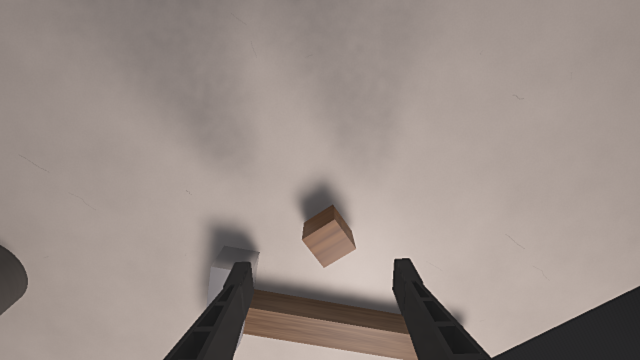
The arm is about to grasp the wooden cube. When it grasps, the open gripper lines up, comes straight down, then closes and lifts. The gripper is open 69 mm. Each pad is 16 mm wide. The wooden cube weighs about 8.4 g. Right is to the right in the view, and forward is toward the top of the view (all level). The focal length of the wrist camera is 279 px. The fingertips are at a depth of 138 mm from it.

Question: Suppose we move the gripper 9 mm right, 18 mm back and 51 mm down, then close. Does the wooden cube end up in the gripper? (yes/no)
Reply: no
